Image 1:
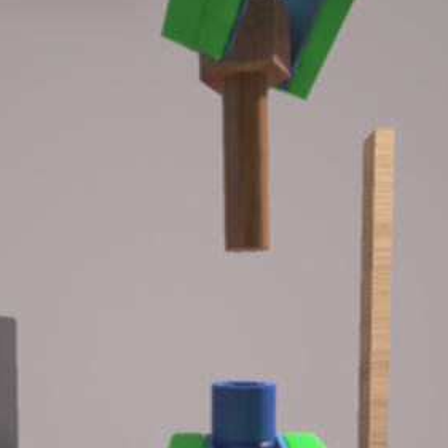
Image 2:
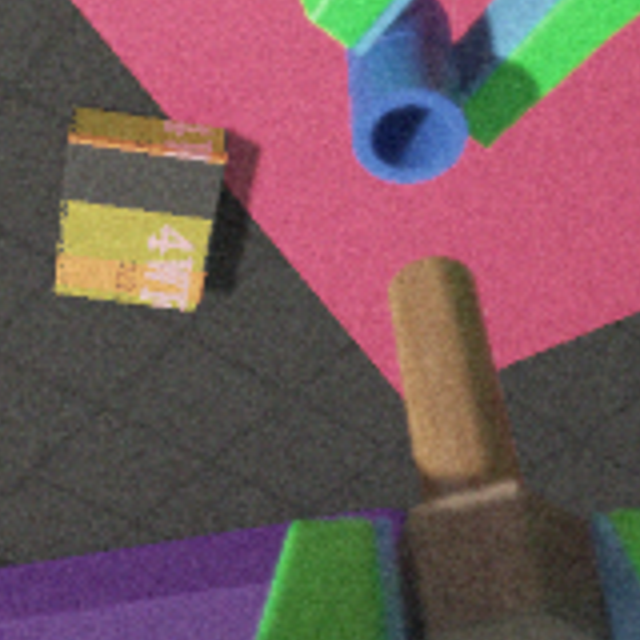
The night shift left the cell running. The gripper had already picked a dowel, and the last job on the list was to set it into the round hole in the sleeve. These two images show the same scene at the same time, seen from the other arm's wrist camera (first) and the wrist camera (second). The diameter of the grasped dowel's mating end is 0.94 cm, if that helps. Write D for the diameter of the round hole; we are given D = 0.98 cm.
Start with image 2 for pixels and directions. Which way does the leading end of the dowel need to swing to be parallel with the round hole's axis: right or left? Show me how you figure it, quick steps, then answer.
Leading end at [432, 290]
30 mm back along its center line: [476, 509]
If it were straight, that would be at [457, 515]
The difference has a component of 18.9 px right
At about 11.15 px/mm, that's 18.9 / 11.15 = 1.7 mm
Its rear end leans asin(1.7 / 30) = 3° that way, so its leading end points left
=> right
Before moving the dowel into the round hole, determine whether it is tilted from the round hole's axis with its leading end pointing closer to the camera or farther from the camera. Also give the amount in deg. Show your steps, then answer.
Leading end at [432, 290]
30 mm back along its center line: [476, 509]
If it were straight, that would be at [457, 515]
The difference has a component of 3.1 px closer to the camera
At about 6.81 px/mm, that's 3.1 / 6.81 = 0.5 mm
Its rear end leans asin(0.5 / 30) = 1° that way, so its leading end points farther from the camera
=> 1° farther
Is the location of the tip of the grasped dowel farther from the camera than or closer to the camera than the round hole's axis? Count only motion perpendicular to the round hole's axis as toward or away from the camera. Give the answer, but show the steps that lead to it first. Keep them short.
Image 2: leading end at [432, 290], round hole at [409, 138]
Image 1: leading end at [246, 250], round hole at [243, 383]
Let g be the gap along the axis, d the offset away from image 2's camera, and s the offset to the right in image 2
s ≈ 0.7 mm
In image 2 it looks 16.1 mm out along the axis: 0.6 g + 0.8 d = 16.1
In image 1 it looks 28.2 mm out along the axis: 1.0 g + 0.05 d - 0.07 s = 28.2
Solving: g = 28.3 mm, d = -1.1 mm
=> closer
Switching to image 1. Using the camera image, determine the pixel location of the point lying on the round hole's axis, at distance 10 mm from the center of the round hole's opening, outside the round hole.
[243, 337]
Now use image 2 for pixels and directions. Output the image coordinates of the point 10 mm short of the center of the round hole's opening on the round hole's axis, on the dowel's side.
[415, 190]
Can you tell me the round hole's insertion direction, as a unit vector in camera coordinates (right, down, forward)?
[0.00, -0.72, 0.70]
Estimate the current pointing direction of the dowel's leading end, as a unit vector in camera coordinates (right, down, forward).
[-0.05, -0.70, 0.72]
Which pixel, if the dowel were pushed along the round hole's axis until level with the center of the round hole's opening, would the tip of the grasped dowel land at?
[414, 129]
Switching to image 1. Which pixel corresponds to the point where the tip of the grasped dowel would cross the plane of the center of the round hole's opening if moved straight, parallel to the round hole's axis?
[246, 384]
